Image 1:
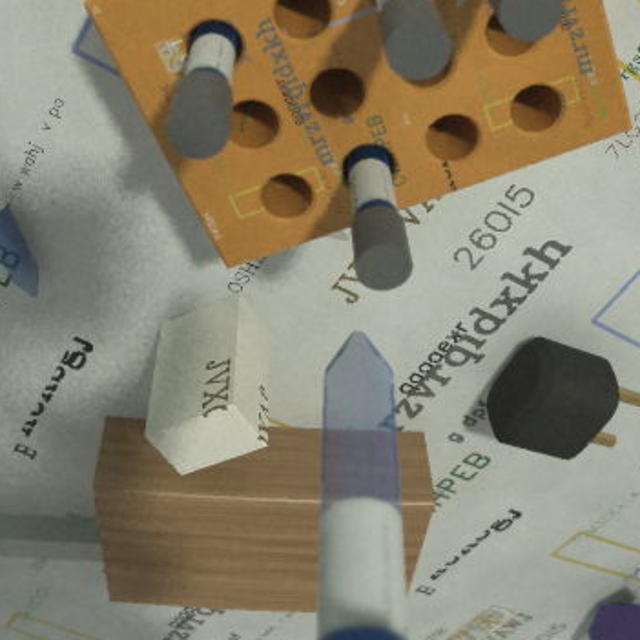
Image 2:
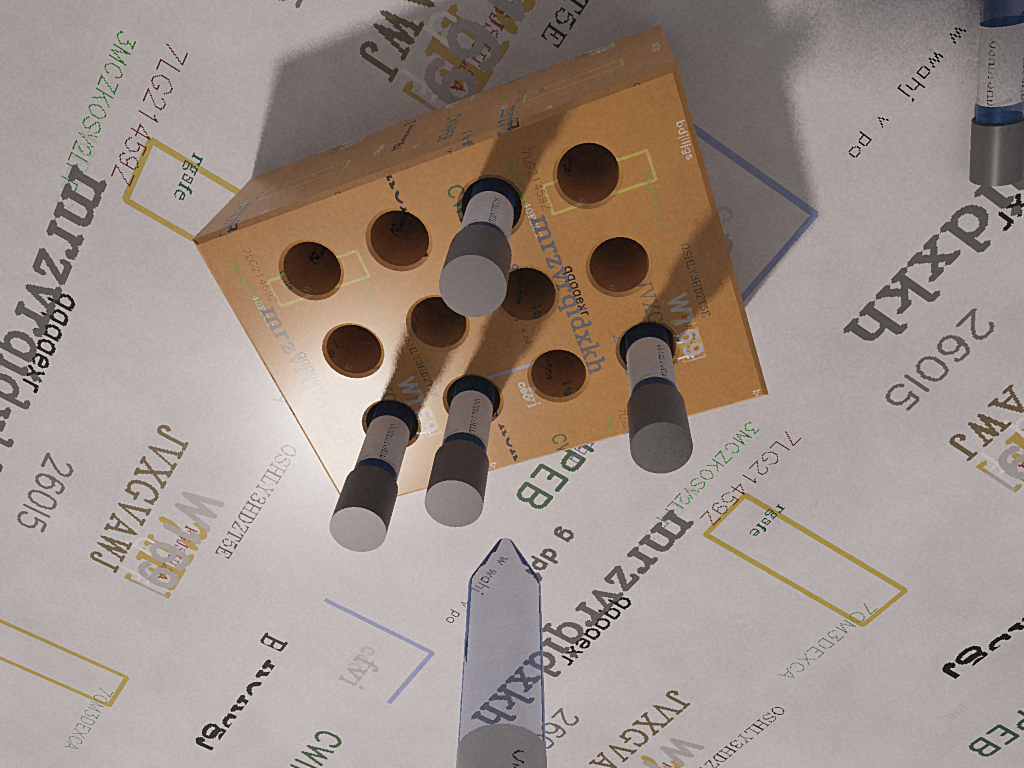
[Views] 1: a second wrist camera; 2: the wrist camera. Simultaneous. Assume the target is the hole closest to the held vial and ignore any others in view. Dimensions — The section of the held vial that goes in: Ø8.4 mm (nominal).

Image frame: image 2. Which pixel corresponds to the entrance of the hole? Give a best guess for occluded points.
[526, 296]
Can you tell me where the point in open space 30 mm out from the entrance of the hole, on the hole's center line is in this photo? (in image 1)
[345, 172]
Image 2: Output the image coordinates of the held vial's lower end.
[505, 544]
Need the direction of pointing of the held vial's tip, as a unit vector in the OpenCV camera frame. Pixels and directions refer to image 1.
[0.00, -0.52, 0.86]
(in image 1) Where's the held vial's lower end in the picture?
[357, 337]
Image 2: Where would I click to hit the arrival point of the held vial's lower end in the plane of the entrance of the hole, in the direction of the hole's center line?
[530, 296]
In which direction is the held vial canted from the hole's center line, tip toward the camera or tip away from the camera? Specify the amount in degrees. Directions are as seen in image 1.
away, 1°
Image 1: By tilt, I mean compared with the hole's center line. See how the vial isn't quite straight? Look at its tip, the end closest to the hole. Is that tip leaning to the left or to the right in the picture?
Right
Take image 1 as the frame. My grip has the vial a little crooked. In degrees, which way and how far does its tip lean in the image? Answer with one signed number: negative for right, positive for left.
-3°
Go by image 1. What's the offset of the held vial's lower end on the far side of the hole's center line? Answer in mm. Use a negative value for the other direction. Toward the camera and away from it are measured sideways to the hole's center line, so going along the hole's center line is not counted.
-0.2
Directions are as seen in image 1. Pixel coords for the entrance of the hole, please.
[337, 95]
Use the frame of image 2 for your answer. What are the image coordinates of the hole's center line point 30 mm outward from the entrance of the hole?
[517, 374]
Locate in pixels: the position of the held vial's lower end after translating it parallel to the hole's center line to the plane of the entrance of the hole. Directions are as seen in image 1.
[333, 94]
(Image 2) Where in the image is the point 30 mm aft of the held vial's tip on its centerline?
[501, 753]
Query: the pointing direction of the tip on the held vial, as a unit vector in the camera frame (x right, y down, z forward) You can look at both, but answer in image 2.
[0.00, -0.52, 0.86]
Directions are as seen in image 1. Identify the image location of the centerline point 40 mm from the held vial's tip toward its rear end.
[362, 603]
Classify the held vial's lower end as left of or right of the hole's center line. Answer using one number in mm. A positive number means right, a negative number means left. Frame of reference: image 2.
0.8
